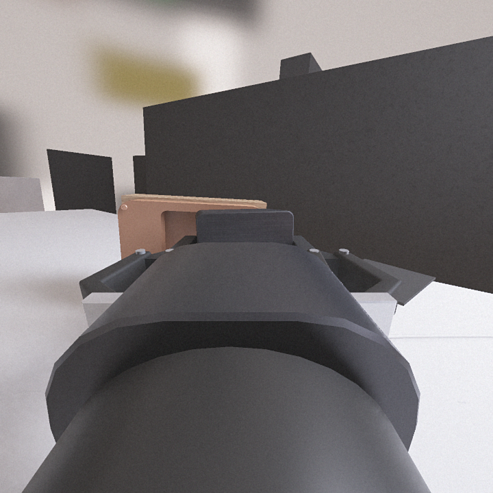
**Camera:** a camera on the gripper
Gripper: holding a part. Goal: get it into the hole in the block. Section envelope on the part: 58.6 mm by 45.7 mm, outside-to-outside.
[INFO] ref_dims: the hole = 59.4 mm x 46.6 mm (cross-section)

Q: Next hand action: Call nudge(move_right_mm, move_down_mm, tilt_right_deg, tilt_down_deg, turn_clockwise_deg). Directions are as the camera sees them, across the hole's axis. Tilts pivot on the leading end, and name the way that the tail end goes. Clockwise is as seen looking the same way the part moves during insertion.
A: nudge(-28.4, 3.0, -7, 4, 4)

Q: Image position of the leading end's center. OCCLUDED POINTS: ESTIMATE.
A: (234, 238)

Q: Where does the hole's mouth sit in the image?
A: (199, 240)

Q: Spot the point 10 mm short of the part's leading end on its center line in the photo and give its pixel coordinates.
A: (236, 240)

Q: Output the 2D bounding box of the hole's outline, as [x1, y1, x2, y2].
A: [160, 210, 237, 268]

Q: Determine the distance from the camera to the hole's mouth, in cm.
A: 19.2 cm

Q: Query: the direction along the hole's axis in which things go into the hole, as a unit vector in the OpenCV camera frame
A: [-0.10, -0.26, 0.96]

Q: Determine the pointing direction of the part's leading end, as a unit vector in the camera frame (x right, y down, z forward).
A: [-0.22, -0.19, 0.96]

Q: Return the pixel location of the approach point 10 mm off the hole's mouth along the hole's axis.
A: (197, 243)

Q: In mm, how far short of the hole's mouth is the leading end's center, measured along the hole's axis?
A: Hard to tell when looking along the axis: roughly 0 to 15 mm. A look from the side would settle it.

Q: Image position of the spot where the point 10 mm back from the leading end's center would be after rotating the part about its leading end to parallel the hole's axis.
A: (235, 241)

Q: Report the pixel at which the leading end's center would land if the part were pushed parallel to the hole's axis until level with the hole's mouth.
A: (234, 236)

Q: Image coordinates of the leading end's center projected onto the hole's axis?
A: (198, 242)
